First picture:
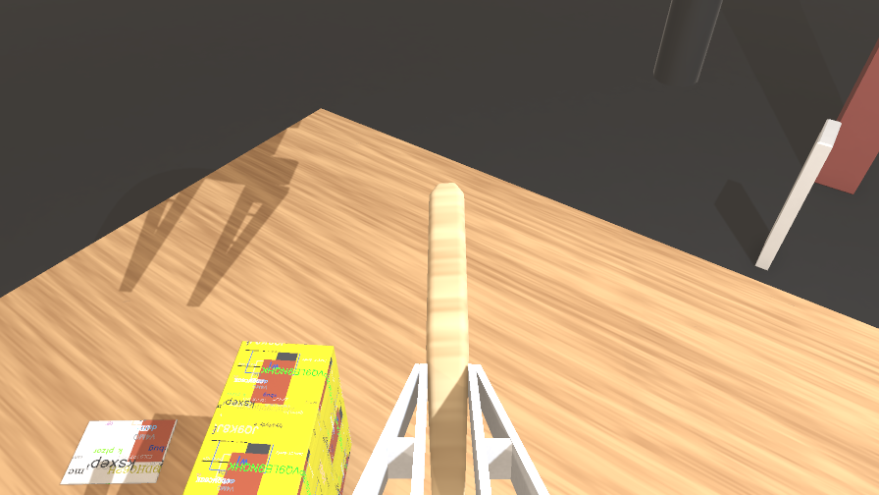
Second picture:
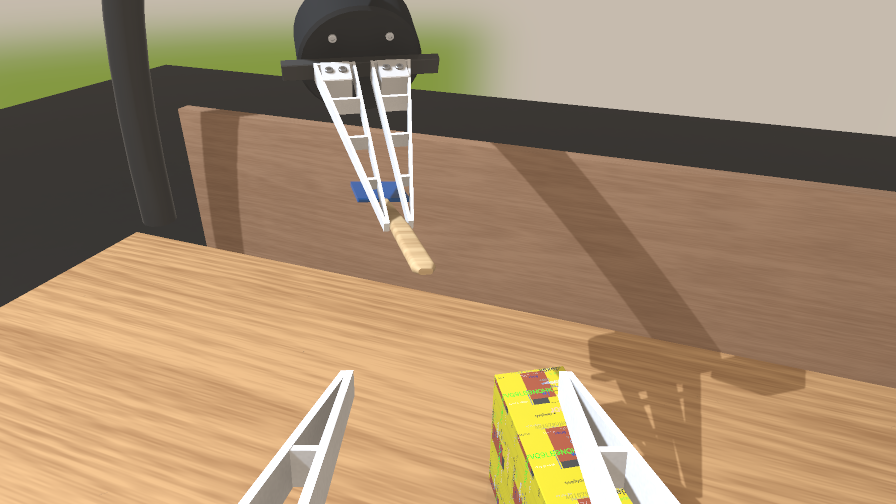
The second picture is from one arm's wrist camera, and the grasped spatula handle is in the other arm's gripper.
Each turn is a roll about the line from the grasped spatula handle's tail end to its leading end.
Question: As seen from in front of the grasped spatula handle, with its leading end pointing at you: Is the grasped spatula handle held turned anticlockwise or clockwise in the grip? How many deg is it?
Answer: clockwise, 5°
